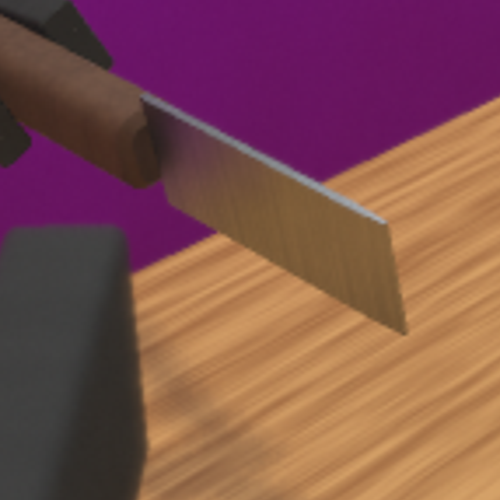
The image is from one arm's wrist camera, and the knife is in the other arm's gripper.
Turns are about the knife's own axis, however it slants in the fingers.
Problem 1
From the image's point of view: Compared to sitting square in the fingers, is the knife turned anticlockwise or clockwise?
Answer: Clockwise
